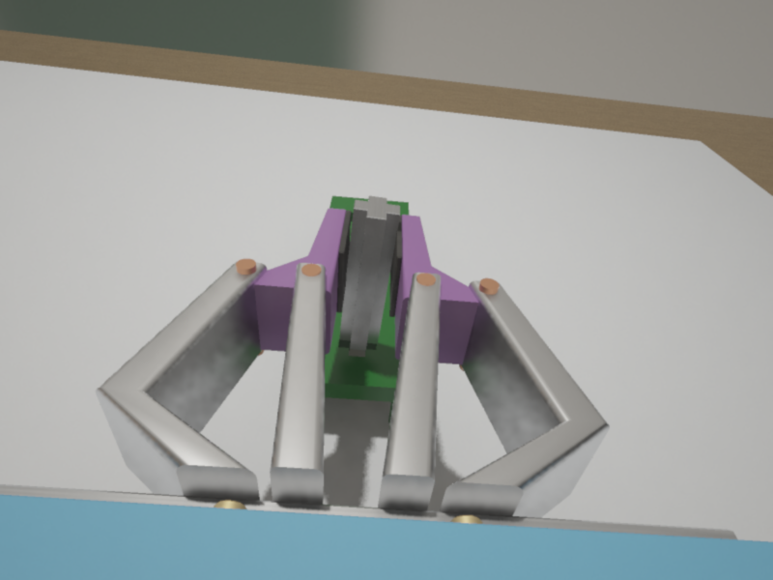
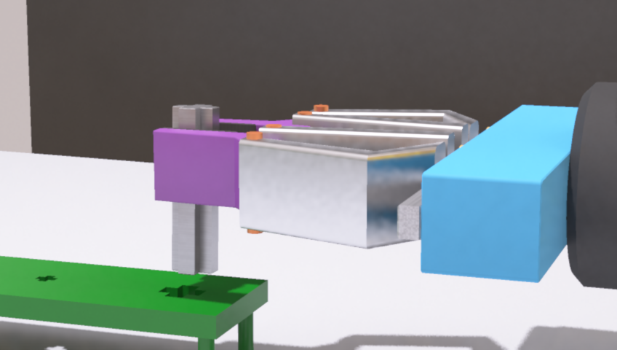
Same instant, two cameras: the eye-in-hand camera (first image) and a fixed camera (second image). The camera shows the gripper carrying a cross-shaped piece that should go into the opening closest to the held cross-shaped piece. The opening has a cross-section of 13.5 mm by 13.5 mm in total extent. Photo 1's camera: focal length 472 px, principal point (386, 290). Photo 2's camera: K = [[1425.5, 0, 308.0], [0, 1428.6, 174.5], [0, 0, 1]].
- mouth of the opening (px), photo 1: (357, 342)
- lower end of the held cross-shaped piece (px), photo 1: (358, 336)
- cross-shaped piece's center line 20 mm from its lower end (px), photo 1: (365, 290)
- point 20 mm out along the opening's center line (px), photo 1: (360, 299)
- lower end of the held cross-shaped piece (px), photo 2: (195, 270)
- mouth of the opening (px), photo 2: (182, 291)
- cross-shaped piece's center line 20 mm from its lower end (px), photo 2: (195, 205)
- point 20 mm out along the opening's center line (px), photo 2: (181, 227)
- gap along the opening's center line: 6.8 mm
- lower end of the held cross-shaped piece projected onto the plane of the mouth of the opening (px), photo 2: (195, 292)
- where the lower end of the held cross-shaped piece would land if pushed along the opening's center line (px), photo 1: (357, 351)

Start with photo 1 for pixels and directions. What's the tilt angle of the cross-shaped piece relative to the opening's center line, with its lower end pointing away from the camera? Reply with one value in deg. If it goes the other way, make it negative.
0

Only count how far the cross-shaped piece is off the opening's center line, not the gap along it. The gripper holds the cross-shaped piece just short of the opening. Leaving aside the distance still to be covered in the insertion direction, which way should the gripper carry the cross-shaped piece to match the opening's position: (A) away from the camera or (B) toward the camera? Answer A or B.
A

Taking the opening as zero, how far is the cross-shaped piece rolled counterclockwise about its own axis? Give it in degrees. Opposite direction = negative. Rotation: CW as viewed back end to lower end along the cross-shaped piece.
0

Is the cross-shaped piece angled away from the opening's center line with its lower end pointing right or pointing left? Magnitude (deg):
left, 3°

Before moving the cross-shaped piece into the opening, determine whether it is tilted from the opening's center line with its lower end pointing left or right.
left
